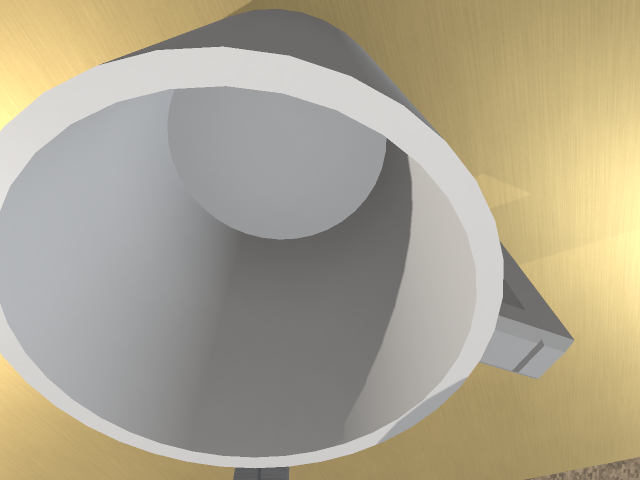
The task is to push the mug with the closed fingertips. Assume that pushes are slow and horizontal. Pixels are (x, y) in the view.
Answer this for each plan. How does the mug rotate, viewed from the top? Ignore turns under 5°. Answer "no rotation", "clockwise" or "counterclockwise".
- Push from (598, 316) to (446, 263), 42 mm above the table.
no rotation
